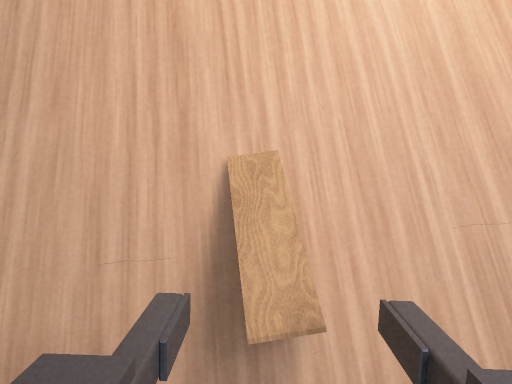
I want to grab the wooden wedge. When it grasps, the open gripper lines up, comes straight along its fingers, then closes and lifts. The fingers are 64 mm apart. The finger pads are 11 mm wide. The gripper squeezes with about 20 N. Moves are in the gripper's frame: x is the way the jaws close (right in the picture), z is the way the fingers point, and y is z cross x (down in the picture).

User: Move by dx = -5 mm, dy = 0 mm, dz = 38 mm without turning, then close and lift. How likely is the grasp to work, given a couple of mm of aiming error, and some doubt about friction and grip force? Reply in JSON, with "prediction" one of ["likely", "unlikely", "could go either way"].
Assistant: {"prediction": "could go either way"}

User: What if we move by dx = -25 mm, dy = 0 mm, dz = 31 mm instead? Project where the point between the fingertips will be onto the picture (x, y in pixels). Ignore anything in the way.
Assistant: (221, 275)

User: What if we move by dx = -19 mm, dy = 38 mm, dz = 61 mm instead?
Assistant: (237, 323)
